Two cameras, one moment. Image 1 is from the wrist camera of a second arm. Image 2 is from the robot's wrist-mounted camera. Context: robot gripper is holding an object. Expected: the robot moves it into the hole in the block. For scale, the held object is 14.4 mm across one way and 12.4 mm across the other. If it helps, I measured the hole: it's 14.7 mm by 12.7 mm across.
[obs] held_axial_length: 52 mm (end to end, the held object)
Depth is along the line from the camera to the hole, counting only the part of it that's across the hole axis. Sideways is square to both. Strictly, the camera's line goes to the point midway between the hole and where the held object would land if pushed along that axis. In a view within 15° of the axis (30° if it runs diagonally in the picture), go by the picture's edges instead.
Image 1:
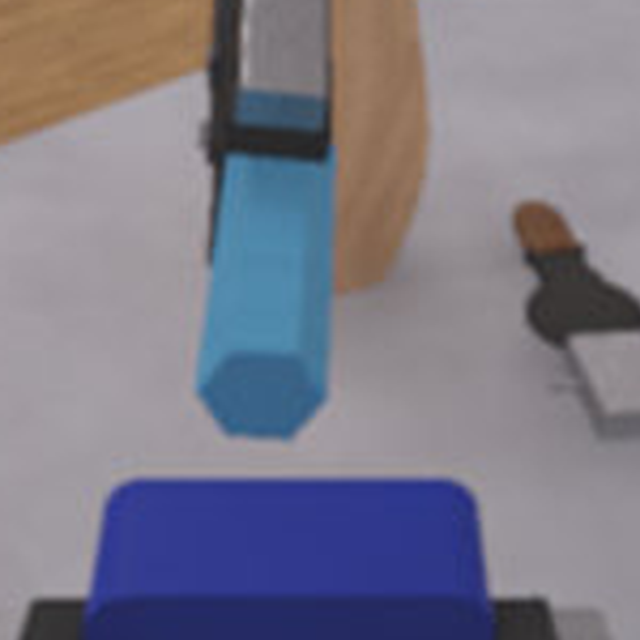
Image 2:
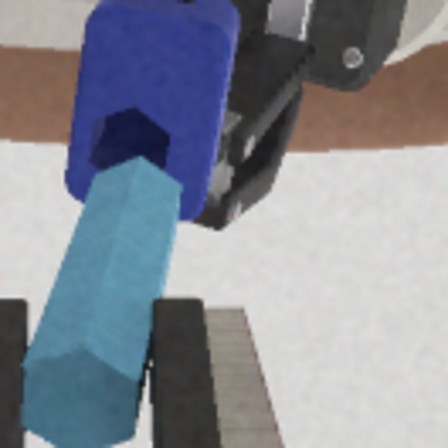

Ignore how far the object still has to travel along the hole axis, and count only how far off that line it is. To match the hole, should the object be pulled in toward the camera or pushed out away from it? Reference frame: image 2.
Pushed out
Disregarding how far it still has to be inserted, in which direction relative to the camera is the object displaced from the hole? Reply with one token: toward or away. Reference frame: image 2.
toward
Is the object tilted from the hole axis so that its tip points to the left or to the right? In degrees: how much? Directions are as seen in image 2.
2 degrees left
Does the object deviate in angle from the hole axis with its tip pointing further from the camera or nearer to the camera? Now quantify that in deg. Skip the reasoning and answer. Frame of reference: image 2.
2 degrees further
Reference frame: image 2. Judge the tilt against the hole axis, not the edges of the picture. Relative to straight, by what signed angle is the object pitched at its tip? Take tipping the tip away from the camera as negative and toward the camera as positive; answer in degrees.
-2°
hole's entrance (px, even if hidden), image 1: (233, 580)
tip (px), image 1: (261, 397)
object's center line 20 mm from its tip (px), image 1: (270, 286)
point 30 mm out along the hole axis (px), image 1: (246, 390)
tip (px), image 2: (136, 201)
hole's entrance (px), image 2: (128, 148)
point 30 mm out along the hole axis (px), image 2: (91, 230)
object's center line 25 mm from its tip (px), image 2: (113, 282)
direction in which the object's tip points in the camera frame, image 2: [0.07, -0.26, 0.96]
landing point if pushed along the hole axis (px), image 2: (160, 142)
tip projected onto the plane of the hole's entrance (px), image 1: (253, 542)
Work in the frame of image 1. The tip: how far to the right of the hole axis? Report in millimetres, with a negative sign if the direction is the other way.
2
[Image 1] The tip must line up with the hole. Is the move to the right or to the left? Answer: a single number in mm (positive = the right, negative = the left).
-2
